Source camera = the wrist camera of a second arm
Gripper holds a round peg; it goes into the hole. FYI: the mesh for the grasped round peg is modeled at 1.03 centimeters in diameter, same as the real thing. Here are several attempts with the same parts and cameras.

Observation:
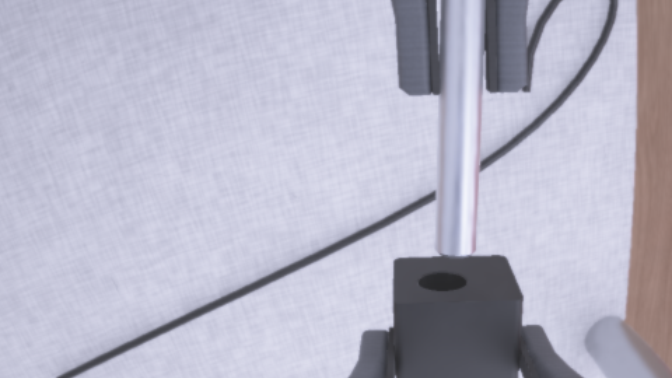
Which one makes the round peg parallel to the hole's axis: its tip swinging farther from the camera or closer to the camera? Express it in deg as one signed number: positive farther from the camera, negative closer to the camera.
1
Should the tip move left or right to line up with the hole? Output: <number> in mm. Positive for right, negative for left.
-3.2
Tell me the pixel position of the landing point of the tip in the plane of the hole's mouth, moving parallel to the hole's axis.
(454, 280)

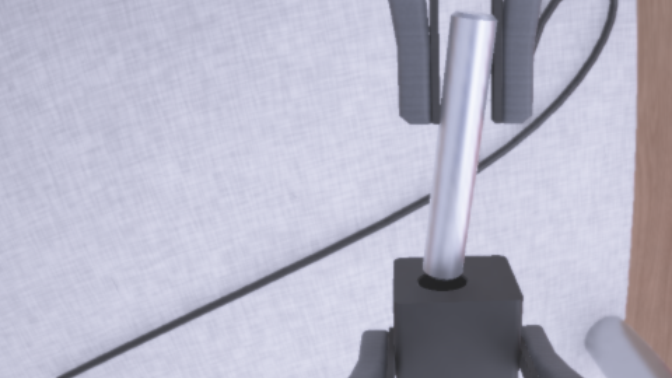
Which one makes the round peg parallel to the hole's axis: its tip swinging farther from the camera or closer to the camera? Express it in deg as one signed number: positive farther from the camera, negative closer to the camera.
-7
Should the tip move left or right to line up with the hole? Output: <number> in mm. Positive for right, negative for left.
0.1
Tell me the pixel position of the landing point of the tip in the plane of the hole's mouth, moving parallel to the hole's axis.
(442, 276)
